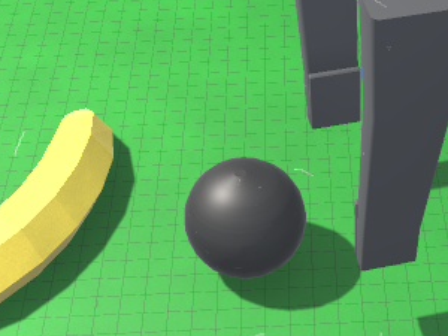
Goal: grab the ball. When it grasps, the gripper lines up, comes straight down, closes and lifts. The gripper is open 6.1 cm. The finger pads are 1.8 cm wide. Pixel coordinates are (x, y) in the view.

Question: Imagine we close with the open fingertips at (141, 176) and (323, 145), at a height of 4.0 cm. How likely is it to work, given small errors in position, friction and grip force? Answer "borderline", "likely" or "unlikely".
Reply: unlikely
